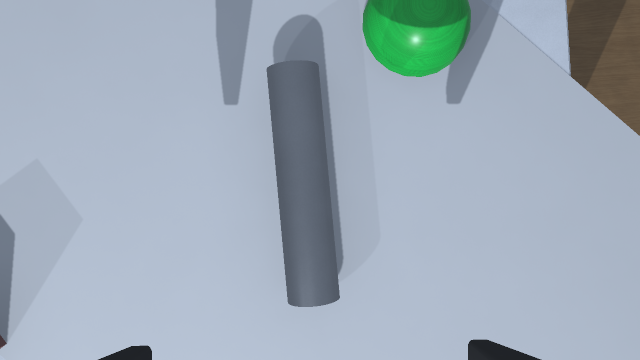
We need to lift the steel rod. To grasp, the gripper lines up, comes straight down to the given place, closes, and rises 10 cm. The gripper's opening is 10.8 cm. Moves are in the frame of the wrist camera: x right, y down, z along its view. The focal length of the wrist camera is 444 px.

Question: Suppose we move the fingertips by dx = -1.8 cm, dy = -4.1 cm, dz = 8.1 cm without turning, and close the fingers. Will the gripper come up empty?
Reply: No

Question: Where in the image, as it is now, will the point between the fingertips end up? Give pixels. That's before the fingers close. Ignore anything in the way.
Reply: [279, 218]

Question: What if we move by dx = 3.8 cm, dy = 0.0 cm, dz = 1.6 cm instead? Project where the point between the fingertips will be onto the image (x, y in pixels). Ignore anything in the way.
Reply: [413, 342]
